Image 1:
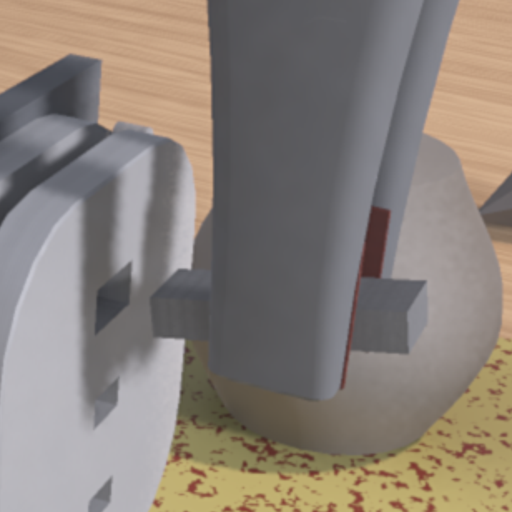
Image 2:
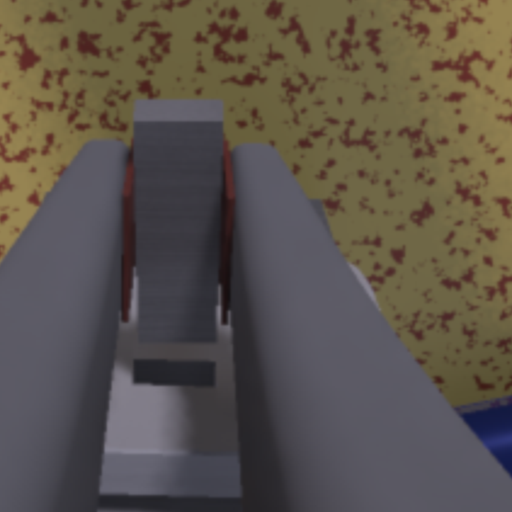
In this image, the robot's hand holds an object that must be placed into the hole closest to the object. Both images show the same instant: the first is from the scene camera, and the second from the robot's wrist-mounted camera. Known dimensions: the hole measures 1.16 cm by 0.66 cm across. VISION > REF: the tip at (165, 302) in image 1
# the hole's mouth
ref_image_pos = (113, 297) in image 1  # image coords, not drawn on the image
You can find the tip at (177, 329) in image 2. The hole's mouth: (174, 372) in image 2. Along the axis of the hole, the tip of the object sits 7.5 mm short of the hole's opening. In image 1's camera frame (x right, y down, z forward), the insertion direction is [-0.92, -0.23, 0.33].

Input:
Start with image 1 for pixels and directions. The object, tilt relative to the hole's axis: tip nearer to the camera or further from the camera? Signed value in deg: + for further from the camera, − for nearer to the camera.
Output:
4
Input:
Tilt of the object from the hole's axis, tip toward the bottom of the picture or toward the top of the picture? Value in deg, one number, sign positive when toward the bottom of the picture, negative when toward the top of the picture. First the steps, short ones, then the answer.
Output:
Tip at (165, 302)
30 mm back along its center line: (392, 315)
If it were straight, that would be at (388, 356)
The difference has a component of 40.6 px toward the top of the picture
At about 8.12 px/mm, that's 40.6 / 8.12 = 5.0 mm
Its tail end leans asin(5.0 / 30) = 10° that way, so its tip points toward the bottom of the picture
Answer: 10
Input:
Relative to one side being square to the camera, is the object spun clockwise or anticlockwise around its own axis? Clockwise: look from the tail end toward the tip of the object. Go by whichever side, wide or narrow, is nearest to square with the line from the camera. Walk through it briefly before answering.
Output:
Across its tip, its midline runs from (163, 282) to (167, 322)
Square to the camera, that would run from (167, 281) to (164, 323)
So it's rolled about 23° anticlockwise
Answer: anticlockwise
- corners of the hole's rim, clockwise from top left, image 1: (97, 290), (132, 259), (129, 304), (94, 336)
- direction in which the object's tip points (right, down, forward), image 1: [-0.92, -0.07, 0.39]
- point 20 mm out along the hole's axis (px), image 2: (178, 241)
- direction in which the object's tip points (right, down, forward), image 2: [0.00, 0.85, 0.53]
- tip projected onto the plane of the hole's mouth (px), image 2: (176, 377)
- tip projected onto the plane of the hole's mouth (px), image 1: (113, 289)
